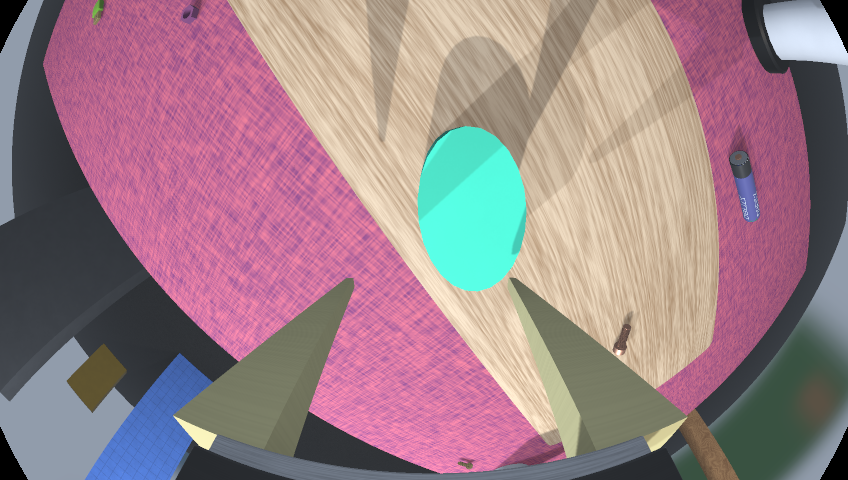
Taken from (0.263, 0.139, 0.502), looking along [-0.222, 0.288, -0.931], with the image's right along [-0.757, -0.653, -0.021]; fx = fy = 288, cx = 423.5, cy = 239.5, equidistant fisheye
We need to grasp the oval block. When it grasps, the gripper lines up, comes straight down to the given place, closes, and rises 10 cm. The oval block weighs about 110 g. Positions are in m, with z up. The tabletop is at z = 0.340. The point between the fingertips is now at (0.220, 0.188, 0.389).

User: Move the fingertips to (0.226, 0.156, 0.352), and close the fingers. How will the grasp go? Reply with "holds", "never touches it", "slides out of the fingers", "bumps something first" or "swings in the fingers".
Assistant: holds
